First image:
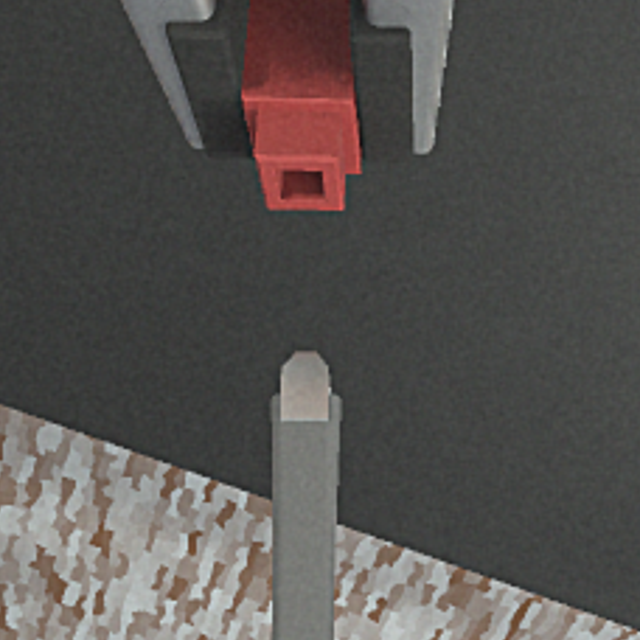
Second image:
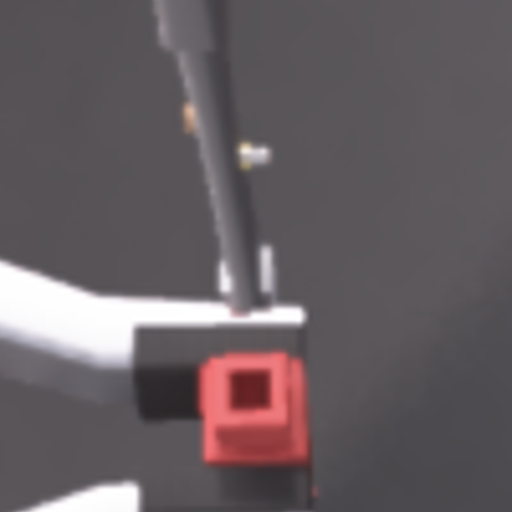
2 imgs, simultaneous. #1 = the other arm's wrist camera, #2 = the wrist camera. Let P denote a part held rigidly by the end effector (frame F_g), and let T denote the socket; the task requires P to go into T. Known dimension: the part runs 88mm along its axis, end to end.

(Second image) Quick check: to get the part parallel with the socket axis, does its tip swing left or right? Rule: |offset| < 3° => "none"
none

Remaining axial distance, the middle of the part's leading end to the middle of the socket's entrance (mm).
19.2 mm

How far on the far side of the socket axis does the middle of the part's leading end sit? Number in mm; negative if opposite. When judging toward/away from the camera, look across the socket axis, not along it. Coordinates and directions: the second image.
+1.1

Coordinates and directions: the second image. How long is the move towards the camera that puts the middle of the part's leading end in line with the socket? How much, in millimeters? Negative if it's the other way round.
+1.1

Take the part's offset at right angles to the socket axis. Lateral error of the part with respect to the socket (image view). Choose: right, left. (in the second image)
Right

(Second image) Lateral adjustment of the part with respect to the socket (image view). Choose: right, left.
Left

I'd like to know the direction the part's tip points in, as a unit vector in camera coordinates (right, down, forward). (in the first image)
[-0.04, -0.94, 0.35]

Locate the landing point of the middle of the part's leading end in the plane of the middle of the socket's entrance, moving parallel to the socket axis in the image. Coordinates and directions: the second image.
(266, 377)

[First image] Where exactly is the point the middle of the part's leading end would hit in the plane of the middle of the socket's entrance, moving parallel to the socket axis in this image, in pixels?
(315, 198)

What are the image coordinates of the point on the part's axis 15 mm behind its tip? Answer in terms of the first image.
(305, 494)

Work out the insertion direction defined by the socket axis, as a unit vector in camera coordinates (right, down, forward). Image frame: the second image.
[-0.01, 0.25, 0.97]

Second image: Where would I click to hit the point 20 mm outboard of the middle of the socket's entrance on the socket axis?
(234, 317)

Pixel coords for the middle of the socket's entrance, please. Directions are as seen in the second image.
(249, 390)

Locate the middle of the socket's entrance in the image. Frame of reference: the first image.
(300, 186)

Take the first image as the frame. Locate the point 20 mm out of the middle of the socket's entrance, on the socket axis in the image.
(290, 353)

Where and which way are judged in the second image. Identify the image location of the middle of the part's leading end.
(253, 306)

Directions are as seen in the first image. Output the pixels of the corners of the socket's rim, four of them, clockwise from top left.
(274, 170), (321, 171), (325, 201), (280, 200)

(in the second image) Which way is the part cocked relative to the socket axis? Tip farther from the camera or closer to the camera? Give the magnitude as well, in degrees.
2° closer

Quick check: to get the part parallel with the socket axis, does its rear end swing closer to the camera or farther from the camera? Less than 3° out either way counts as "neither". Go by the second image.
neither

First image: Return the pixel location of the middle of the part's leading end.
(307, 356)

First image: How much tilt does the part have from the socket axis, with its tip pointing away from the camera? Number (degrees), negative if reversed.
+1
